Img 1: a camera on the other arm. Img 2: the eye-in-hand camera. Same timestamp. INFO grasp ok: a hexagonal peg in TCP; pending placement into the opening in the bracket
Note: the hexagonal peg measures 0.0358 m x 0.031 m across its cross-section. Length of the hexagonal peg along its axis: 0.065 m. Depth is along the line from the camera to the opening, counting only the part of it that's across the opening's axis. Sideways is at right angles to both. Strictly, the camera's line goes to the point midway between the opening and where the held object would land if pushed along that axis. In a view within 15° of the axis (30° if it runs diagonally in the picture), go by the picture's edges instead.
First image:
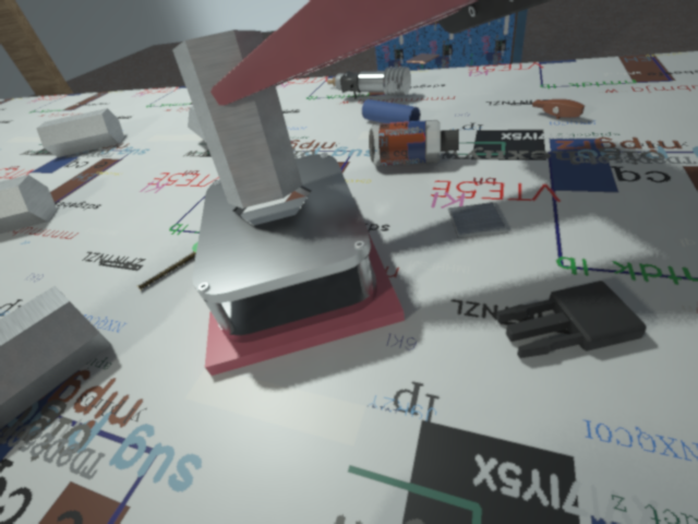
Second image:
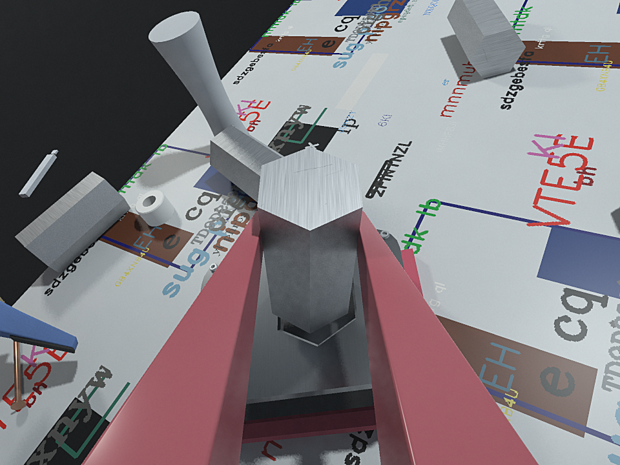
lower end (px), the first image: (265, 194)
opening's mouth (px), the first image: (272, 200)
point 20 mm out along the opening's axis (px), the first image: (259, 163)
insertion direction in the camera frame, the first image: [0.16, 0.74, 0.65]
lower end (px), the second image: (310, 294)
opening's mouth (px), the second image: (315, 303)
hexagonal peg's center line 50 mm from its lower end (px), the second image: (310, 216)
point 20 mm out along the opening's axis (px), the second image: (302, 278)
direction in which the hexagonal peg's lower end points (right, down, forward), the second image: [0.00, 0.63, 0.78]
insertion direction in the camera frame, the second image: [0.27, 0.60, 0.75]
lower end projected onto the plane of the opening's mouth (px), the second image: (313, 299)
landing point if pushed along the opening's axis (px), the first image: (268, 202)

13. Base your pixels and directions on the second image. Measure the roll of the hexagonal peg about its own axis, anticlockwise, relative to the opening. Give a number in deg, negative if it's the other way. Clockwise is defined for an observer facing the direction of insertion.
-2

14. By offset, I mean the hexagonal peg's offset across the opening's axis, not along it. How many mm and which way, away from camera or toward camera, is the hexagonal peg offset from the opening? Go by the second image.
2.1 mm away from the camera.

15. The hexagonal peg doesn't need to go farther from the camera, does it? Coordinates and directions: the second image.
No, it doesn't.
